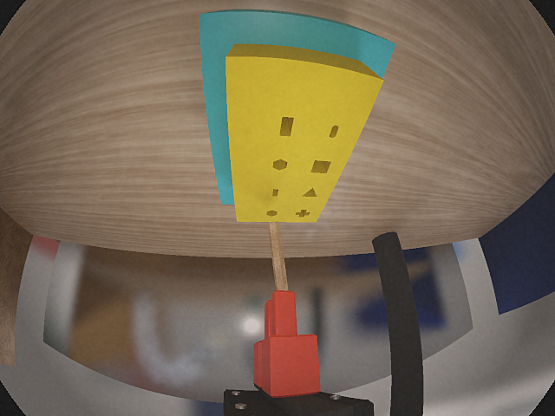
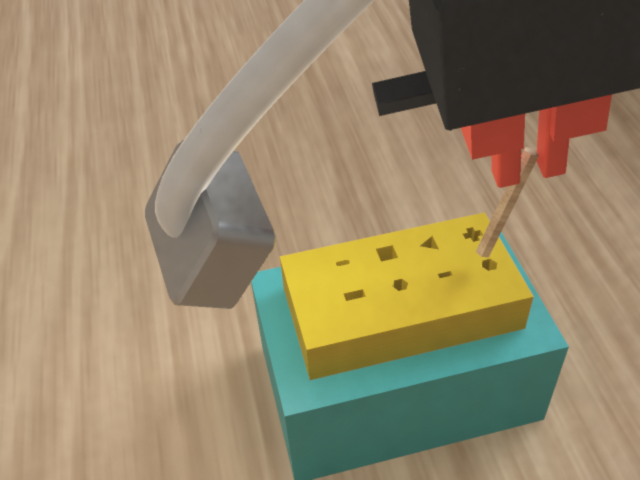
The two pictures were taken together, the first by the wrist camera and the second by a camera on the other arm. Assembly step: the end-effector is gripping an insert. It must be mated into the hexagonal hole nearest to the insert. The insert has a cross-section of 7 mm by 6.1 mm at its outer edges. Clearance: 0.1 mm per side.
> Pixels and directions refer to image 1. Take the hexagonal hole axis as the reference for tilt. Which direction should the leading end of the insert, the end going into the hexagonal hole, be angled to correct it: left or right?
right
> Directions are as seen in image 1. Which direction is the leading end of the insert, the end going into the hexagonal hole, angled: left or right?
left
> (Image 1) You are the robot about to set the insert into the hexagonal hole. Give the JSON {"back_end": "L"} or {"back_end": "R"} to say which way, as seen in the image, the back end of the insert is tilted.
{"back_end": "R"}
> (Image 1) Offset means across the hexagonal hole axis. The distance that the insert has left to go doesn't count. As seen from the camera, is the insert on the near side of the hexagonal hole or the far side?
near
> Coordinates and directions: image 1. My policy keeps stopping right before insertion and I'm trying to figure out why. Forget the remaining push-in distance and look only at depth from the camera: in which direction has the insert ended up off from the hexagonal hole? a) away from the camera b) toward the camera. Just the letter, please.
b
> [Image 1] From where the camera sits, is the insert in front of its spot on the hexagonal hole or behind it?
in front
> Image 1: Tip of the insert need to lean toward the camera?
No
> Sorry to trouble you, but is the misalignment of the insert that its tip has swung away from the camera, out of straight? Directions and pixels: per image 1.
No
